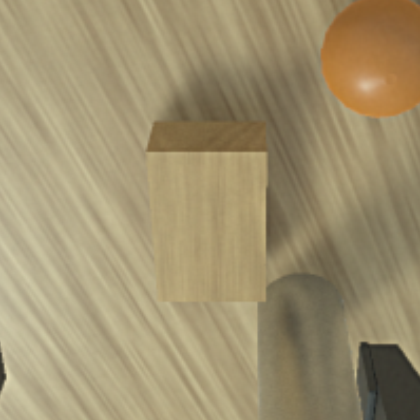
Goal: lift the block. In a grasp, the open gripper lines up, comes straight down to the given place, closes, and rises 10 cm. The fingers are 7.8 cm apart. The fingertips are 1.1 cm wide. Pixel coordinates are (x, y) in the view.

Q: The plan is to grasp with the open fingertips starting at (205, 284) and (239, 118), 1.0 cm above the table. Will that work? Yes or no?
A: Yes
